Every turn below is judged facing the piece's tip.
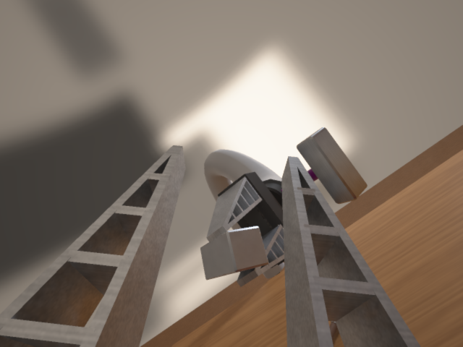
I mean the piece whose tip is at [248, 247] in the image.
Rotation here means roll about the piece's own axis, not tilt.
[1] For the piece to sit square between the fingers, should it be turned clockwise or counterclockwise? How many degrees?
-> 26° counterclockwise
